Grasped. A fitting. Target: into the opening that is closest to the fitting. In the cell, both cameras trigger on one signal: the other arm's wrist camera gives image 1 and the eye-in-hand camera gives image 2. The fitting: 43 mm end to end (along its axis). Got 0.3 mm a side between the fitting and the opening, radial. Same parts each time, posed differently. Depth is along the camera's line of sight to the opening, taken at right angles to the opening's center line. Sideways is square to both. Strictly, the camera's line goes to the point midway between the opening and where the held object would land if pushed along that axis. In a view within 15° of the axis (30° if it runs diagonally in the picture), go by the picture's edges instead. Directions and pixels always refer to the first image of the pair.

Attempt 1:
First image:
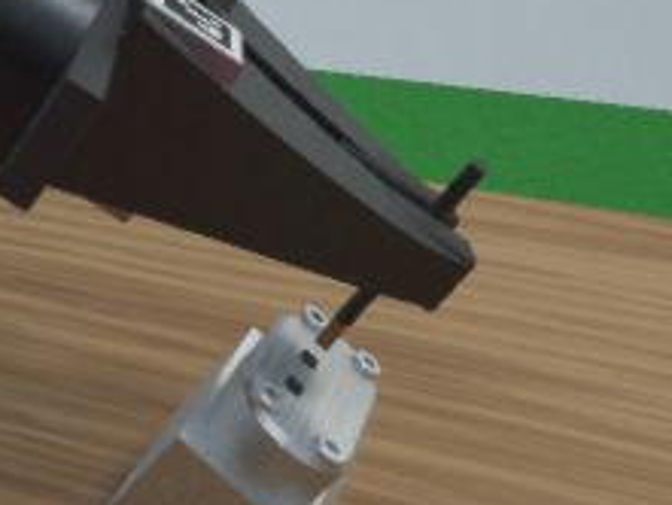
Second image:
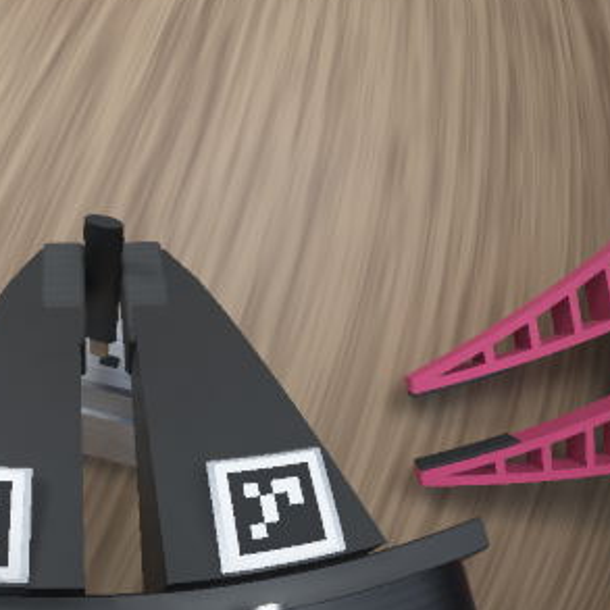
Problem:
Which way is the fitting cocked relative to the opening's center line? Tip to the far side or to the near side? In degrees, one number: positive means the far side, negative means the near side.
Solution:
-3

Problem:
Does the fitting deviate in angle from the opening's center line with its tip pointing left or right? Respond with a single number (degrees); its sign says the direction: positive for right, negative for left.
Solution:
+3
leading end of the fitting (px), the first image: (322,343)

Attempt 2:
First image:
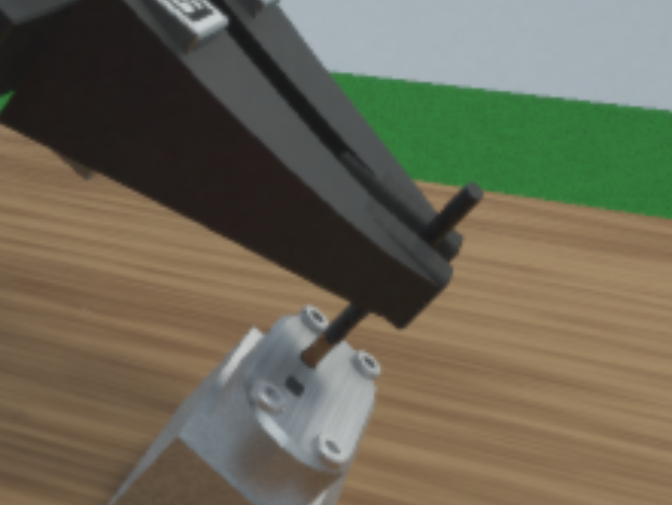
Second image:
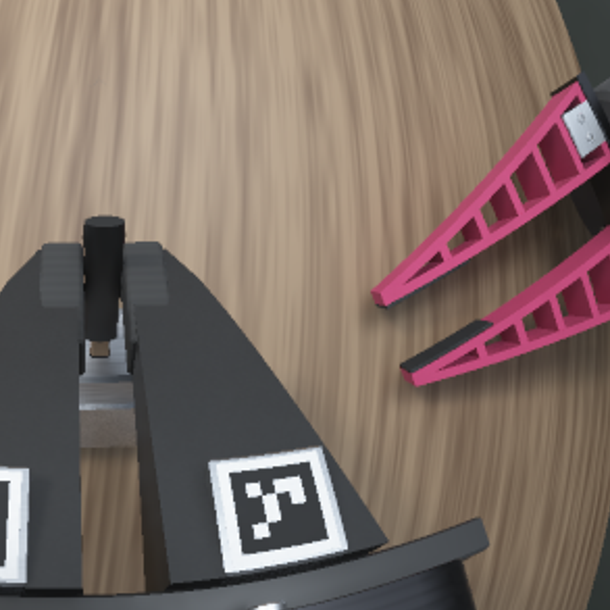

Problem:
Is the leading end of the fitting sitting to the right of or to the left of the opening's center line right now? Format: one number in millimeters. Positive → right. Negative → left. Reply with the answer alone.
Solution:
0.0

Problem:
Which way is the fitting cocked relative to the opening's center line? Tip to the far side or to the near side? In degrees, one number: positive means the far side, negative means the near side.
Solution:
0

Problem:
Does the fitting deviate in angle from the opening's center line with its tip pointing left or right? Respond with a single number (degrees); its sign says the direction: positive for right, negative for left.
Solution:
0
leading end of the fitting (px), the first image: (309,358)

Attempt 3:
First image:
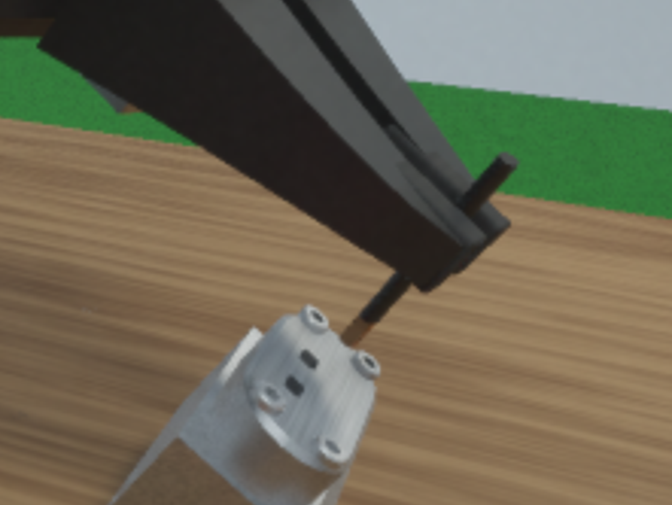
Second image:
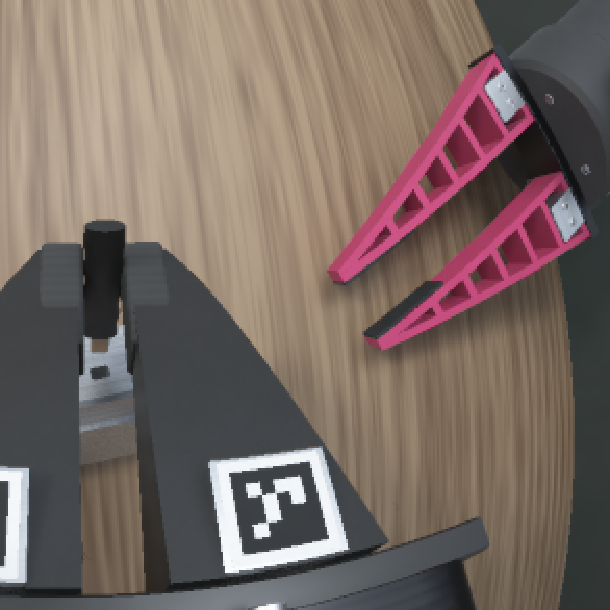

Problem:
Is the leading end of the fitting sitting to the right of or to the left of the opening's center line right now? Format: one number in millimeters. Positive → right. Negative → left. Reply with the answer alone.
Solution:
+2.6

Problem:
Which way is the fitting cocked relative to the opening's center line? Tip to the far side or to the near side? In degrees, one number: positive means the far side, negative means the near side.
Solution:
0

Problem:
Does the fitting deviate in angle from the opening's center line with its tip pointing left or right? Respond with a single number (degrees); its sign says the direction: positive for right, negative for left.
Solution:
+3
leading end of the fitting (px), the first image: (347,341)

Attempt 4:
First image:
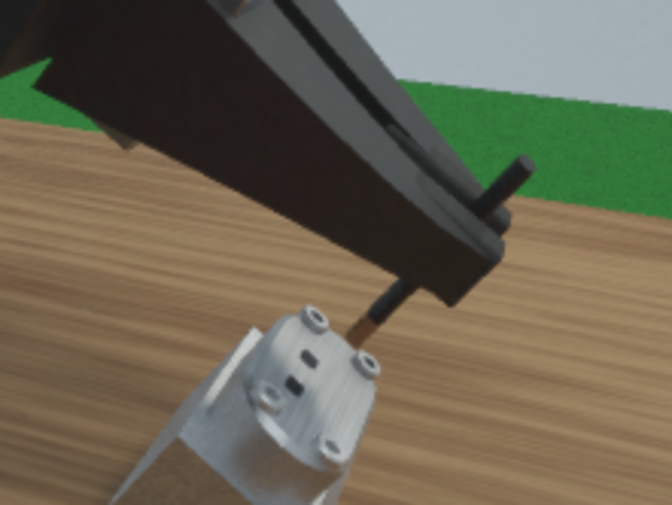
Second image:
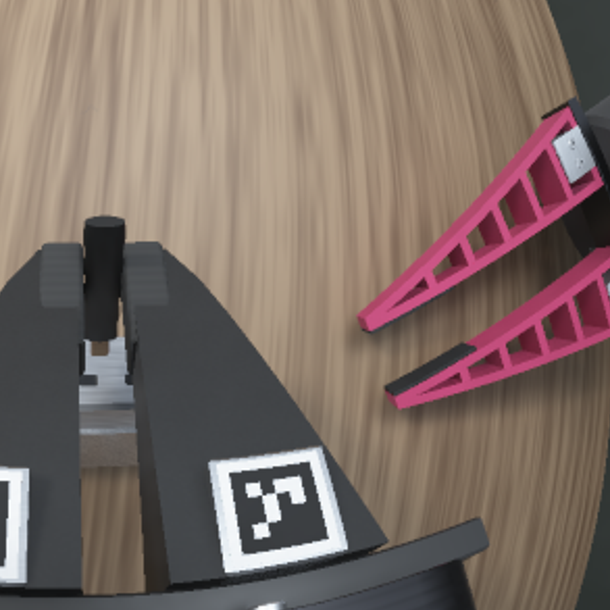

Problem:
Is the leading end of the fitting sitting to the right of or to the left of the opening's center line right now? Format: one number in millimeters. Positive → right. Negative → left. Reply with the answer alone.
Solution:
+2.9

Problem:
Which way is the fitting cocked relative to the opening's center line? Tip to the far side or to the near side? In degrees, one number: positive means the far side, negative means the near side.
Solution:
0

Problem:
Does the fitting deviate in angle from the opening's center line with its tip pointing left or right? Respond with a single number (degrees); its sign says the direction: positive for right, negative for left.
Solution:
0
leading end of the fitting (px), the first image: (352,339)

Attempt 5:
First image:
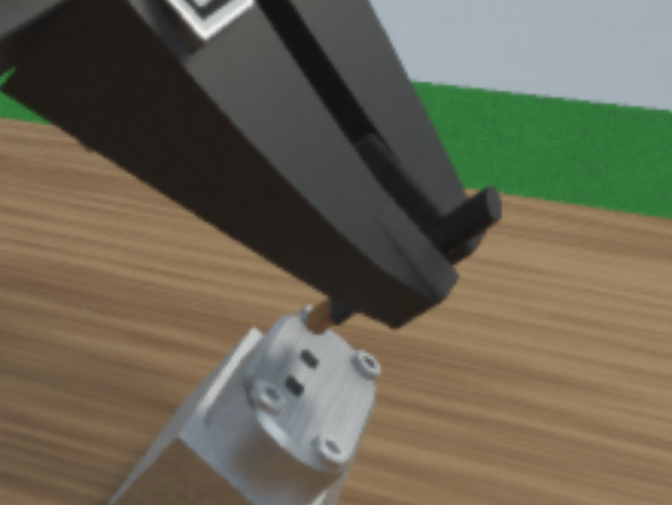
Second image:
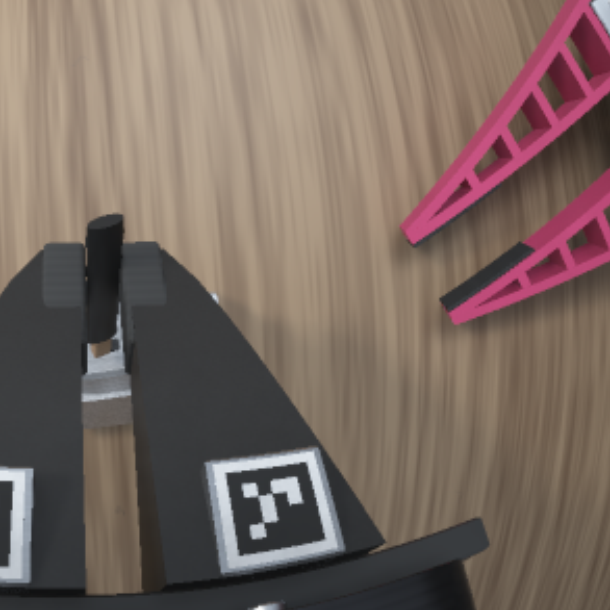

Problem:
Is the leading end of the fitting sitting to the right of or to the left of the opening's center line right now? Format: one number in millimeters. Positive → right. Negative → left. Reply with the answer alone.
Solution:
-4.0

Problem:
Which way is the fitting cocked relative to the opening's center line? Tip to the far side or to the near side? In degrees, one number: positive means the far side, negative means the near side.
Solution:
+14

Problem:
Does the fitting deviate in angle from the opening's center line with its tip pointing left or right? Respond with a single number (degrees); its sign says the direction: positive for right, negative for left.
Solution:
-10
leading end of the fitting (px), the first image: (312,323)
